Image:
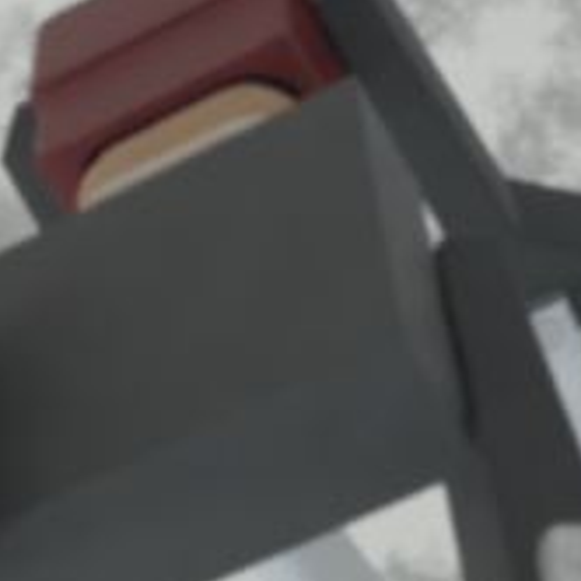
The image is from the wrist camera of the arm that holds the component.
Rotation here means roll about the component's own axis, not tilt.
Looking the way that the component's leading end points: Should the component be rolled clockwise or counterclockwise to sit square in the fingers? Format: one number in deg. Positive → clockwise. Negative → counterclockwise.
+29
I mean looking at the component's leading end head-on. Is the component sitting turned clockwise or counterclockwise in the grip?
clockwise
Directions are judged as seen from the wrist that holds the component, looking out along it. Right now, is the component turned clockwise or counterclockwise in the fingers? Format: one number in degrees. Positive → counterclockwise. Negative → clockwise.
+29
